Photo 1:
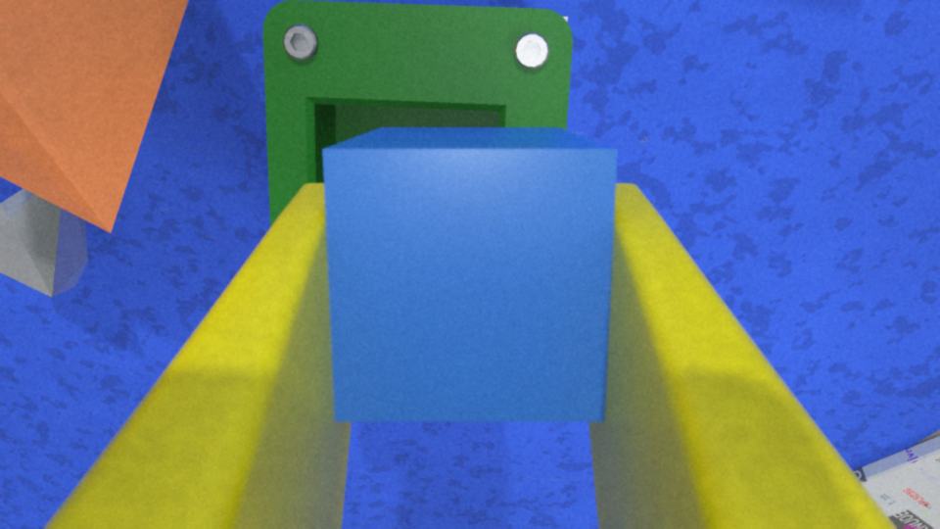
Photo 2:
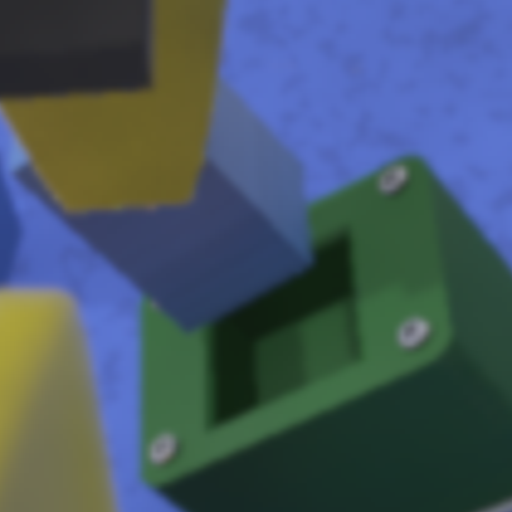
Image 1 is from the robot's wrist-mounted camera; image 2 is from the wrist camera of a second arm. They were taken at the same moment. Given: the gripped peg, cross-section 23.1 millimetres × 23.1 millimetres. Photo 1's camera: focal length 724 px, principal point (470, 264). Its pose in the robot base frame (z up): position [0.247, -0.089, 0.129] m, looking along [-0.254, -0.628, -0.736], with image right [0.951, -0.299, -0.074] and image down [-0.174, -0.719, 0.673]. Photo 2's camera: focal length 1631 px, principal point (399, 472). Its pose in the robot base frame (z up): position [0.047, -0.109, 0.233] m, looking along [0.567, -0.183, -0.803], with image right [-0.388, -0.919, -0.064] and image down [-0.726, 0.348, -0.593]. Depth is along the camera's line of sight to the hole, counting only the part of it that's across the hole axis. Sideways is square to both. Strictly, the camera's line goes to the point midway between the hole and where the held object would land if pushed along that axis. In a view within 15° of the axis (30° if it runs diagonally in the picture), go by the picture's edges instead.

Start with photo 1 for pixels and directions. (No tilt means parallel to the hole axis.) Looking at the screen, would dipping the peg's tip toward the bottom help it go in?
No

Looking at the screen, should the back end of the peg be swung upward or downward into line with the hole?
downward

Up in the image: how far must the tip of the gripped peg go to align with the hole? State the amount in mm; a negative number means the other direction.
0.4

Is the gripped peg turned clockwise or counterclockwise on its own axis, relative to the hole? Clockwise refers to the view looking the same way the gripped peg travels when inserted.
Counterclockwise

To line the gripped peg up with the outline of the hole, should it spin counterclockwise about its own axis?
No

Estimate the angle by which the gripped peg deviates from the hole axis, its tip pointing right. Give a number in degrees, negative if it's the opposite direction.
-4

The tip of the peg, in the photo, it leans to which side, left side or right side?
left

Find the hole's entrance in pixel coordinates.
(403, 200)

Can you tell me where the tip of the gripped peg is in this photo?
(469, 215)

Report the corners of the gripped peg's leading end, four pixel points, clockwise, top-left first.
(381, 127), (558, 127), (554, 298), (385, 298)

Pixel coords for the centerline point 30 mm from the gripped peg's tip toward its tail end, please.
(469, 267)

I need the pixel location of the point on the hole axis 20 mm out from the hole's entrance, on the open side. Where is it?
(378, 231)

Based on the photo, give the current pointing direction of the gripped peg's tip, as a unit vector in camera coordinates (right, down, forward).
[0.00, -0.23, 0.97]

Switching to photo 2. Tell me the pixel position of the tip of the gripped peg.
(246, 248)

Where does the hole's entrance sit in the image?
(279, 326)

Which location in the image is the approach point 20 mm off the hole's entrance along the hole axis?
(201, 251)

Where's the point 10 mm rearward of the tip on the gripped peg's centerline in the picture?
(205, 208)

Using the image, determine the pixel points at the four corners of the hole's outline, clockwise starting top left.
(207, 298), (345, 229), (358, 357), (211, 425)

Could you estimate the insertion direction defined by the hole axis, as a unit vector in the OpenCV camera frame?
[0.51, 0.48, 0.72]

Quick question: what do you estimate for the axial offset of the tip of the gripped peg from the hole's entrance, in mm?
8.2 mm

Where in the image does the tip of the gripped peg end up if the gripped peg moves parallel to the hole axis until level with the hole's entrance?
(276, 278)

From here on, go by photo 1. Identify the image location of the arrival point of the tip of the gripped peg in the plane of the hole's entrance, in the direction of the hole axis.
(473, 203)

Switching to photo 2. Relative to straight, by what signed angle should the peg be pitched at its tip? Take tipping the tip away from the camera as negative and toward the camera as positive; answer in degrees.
-4°

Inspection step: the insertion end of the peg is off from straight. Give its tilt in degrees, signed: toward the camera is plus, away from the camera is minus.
4°
